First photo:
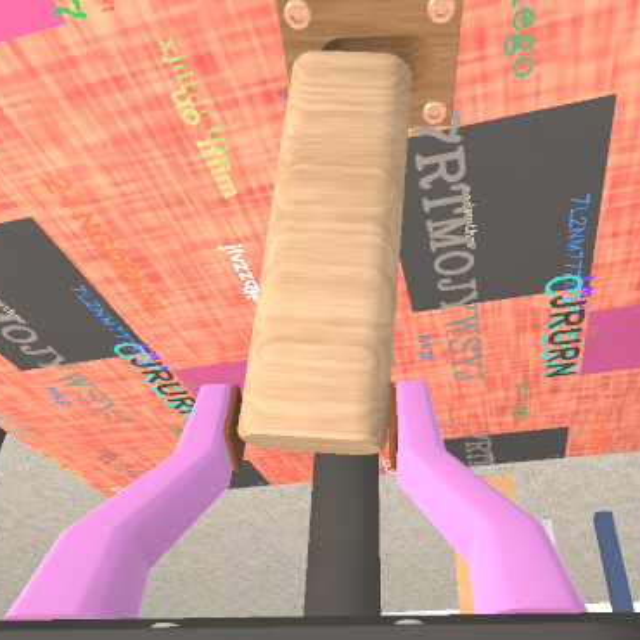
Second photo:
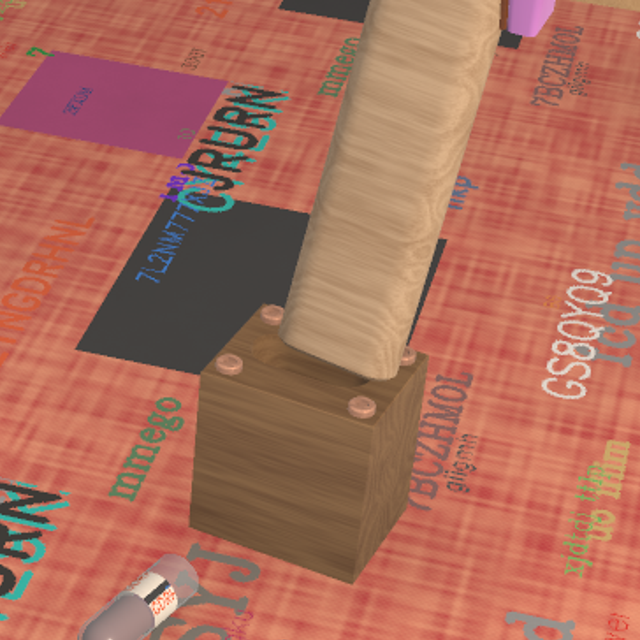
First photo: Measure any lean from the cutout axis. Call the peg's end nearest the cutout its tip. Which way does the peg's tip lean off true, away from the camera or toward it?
Toward
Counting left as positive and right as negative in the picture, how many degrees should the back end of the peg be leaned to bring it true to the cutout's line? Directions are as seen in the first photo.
-4°
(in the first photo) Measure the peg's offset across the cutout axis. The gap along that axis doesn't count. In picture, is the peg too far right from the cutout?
No
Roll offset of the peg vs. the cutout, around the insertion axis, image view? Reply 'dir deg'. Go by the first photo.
cw 2
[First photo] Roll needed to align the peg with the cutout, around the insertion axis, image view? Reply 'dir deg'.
ccw 2
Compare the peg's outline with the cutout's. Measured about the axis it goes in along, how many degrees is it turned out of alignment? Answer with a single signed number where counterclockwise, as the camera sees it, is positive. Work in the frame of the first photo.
-2 degrees
